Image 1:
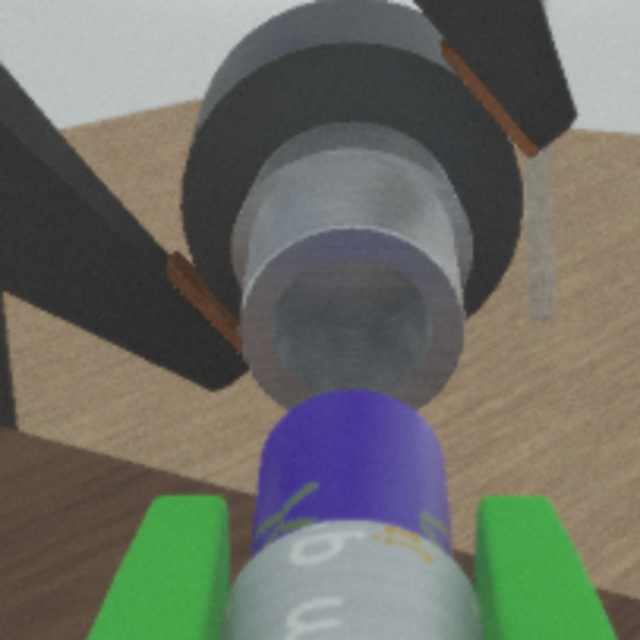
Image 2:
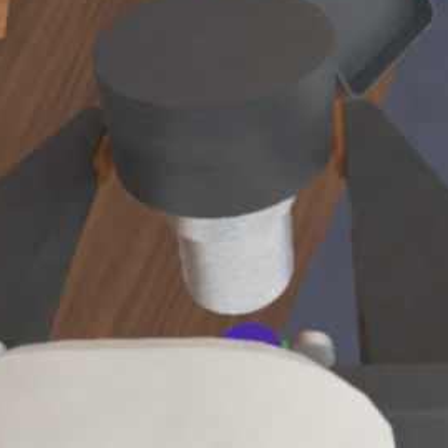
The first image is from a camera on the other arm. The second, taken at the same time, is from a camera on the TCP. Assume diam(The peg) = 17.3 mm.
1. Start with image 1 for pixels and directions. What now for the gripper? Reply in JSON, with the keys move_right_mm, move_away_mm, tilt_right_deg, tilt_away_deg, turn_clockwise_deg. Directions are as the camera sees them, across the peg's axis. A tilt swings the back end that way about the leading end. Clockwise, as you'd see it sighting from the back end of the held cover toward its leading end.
{"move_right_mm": 0.0, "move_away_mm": 0.0, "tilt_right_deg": 0, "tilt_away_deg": 0, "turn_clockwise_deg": 0}
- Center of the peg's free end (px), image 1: (352, 472)
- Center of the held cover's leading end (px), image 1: (352, 330)
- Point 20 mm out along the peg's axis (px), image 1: (352, 375)
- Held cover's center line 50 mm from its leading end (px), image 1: (352, 176)
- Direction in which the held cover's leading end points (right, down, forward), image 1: [0.00, 0.40, -0.92]
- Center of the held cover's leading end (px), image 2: (239, 266)
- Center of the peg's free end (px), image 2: (248, 354)
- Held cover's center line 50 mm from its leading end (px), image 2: (220, 85)
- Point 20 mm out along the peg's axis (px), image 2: (242, 299)
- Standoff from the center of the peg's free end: 3.11 cm
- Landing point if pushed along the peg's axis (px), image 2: (248, 354)
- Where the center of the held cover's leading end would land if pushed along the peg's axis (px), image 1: (352, 472)
